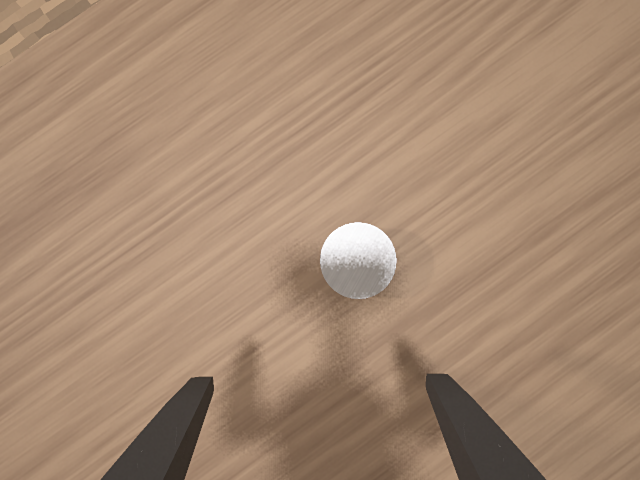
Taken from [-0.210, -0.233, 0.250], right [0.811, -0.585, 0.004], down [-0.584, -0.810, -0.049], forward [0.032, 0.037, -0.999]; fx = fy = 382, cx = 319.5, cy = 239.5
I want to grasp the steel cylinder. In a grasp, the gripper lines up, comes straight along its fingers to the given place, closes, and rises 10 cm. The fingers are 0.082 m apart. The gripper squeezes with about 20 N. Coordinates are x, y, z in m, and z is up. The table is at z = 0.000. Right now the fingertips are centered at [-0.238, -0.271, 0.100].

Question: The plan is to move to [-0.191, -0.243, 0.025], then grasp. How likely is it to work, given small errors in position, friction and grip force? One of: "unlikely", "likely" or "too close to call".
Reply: likely

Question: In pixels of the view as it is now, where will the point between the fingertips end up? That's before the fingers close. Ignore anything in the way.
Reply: [355, 253]

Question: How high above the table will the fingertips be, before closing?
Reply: 0.025 m

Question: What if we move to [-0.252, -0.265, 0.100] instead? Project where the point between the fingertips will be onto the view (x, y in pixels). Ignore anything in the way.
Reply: [280, 388]

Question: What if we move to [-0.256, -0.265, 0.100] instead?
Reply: [271, 394]
